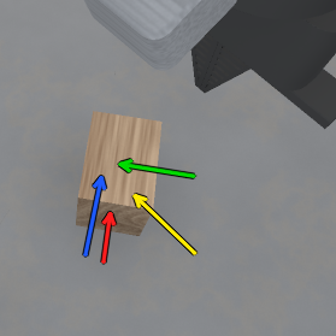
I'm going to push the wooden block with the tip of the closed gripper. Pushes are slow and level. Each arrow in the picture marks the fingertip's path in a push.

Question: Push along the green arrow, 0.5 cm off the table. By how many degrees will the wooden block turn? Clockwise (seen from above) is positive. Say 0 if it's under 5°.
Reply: -49
